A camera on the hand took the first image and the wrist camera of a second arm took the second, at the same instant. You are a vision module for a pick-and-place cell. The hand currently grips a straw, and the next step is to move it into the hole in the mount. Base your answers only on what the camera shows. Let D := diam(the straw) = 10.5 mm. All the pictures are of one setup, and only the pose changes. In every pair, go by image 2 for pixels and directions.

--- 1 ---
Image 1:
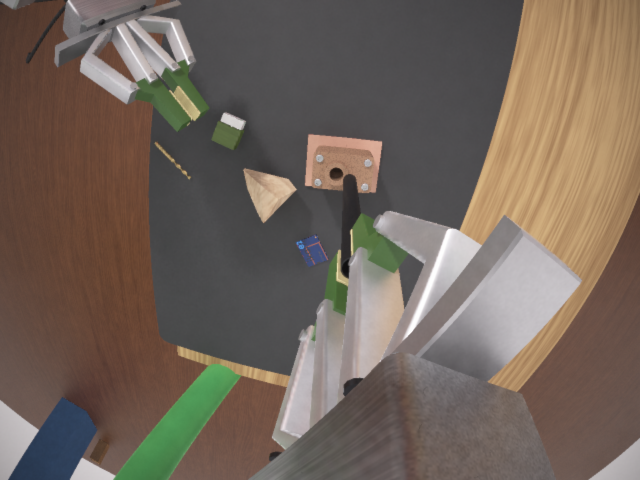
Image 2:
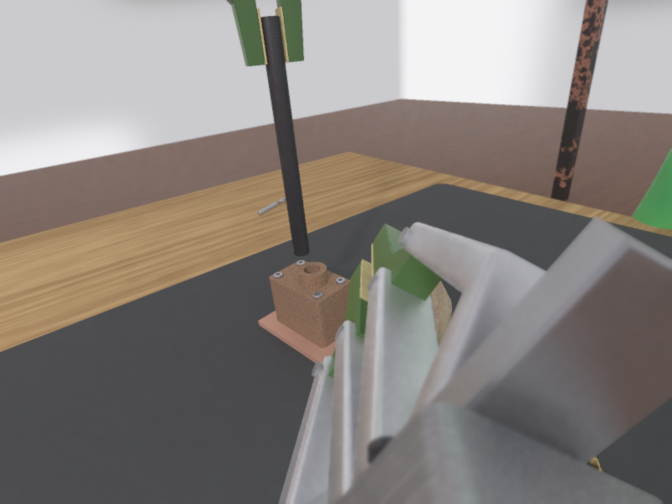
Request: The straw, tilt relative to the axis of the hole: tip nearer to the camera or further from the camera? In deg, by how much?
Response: 0 degrees
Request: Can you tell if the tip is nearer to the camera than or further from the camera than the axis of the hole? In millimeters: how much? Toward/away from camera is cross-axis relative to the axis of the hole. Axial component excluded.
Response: Further, 9.9 mm
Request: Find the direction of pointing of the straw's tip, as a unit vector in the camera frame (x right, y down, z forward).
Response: [0.08, 0.88, 0.46]
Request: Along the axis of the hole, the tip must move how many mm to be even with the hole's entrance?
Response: 7.9 mm

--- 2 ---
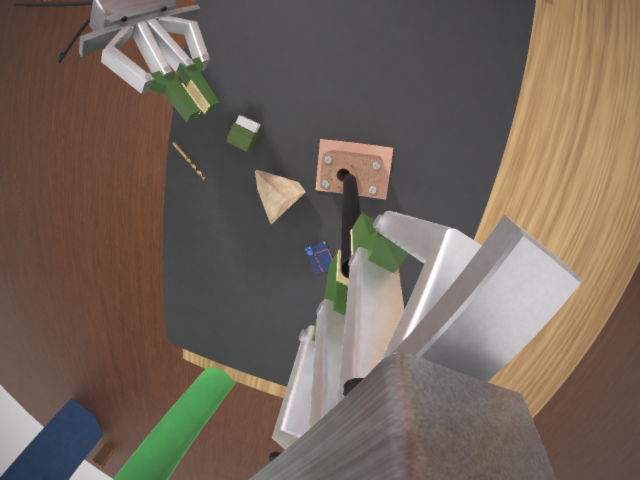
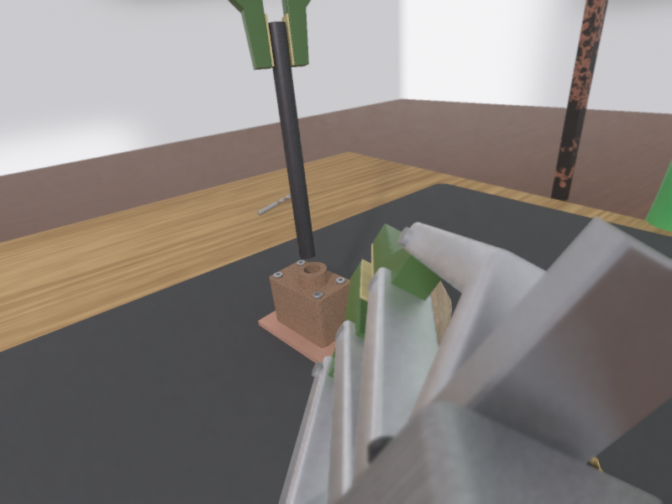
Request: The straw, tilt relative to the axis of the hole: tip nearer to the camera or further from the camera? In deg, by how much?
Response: Nearer, 7 degrees
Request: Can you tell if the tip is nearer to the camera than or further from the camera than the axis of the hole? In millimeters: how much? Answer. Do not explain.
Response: Further, 6.0 mm
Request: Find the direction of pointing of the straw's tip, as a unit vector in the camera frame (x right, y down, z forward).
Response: [0.10, 0.93, 0.34]
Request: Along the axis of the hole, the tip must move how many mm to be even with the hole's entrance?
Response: 6.6 mm

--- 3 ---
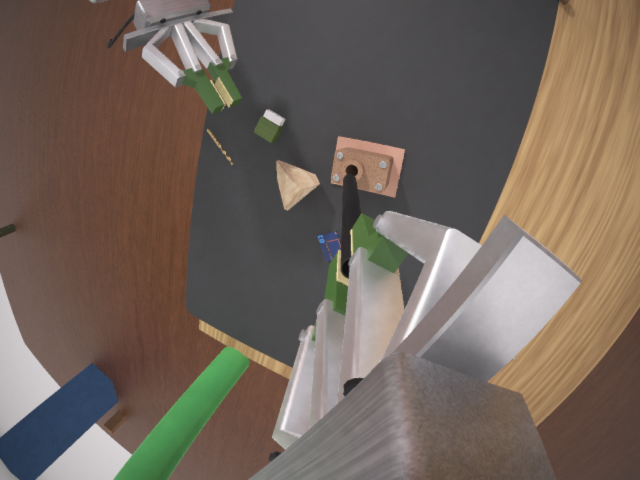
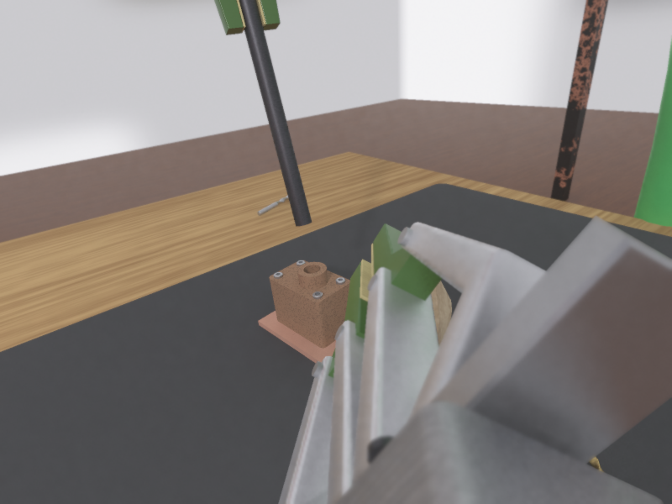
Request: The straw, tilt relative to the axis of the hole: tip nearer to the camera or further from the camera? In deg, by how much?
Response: Nearer, 13 degrees
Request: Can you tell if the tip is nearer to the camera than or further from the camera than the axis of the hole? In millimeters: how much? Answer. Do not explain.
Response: Further, 6.0 mm
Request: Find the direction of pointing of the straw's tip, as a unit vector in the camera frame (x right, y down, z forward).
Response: [0.23, 0.94, 0.25]
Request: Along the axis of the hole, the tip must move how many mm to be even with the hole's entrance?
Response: 29.7 mm

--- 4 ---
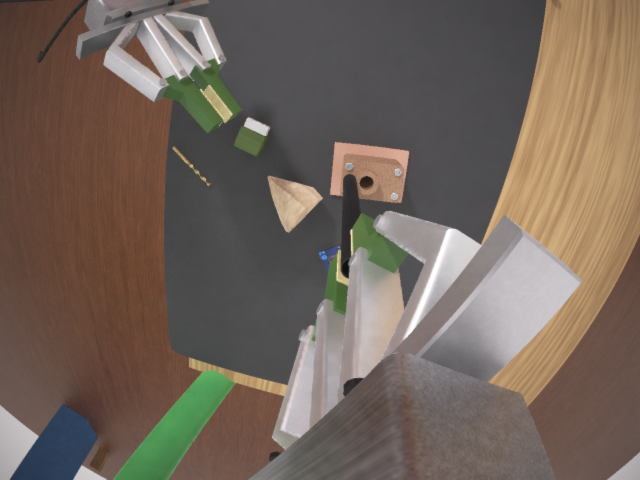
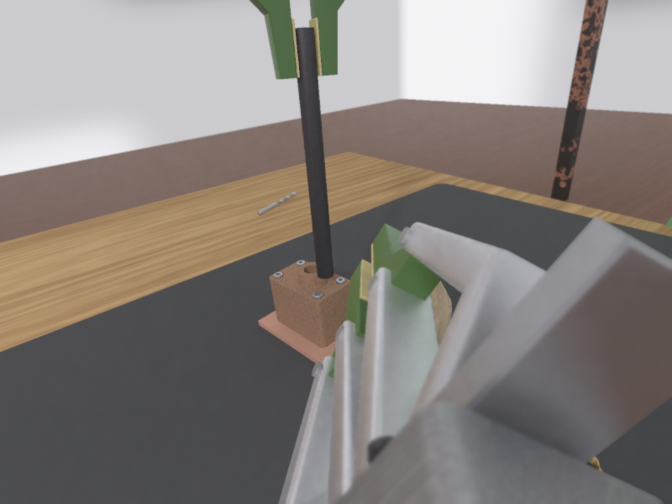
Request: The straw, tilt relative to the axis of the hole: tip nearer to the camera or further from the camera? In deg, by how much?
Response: Nearer, 2 degrees
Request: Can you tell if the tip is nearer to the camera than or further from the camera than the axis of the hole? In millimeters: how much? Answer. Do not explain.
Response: Nearer, 10.9 mm
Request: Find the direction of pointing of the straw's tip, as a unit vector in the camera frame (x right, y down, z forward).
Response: [0.07, 0.90, 0.43]
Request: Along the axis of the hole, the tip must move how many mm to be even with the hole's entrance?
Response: 0.9 mm

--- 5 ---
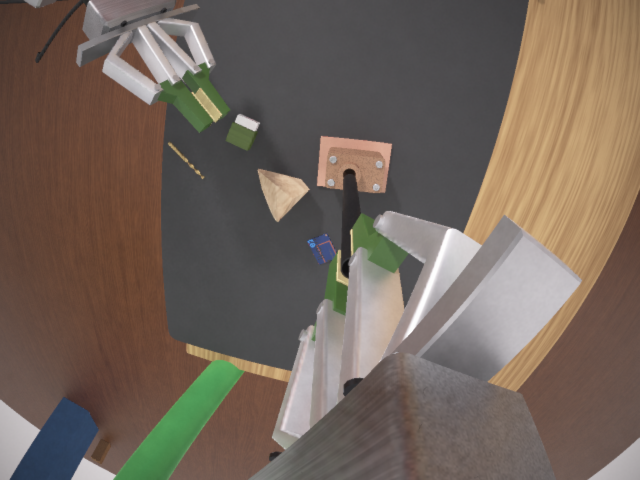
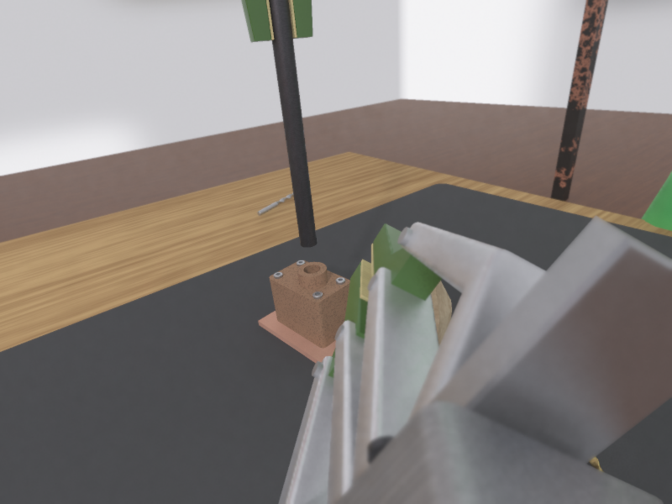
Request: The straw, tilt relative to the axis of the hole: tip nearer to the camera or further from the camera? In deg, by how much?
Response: 0 degrees
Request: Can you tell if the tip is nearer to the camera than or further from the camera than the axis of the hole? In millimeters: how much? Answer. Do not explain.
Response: 0.0 mm
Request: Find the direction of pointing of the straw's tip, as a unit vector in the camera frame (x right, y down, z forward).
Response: [0.08, 0.88, 0.46]
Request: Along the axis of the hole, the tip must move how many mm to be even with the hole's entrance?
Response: 18.5 mm

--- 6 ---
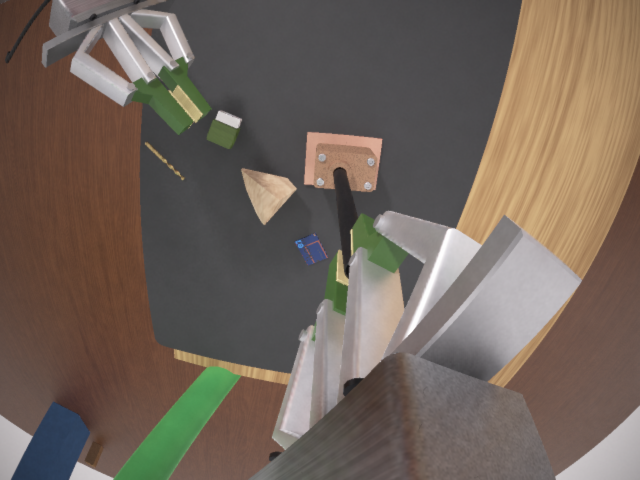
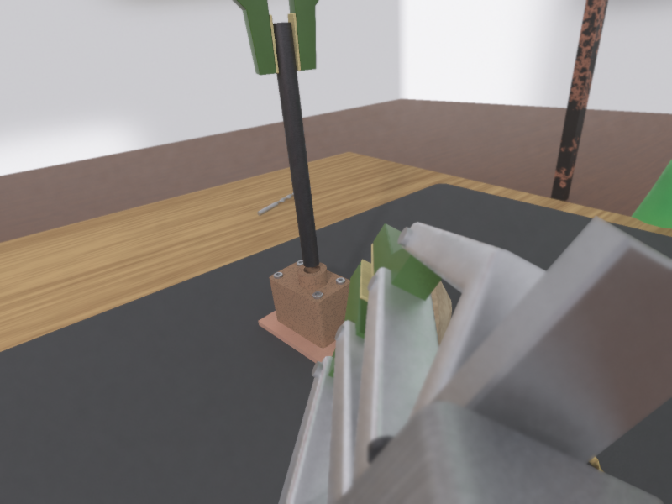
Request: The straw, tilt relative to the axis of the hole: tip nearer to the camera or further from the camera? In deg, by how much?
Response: 0 degrees
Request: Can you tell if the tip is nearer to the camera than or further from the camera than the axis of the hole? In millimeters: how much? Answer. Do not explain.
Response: 0.0 mm
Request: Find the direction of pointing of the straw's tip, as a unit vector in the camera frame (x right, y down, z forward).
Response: [0.08, 0.88, 0.46]
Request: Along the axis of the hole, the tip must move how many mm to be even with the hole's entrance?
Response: 4.1 mm
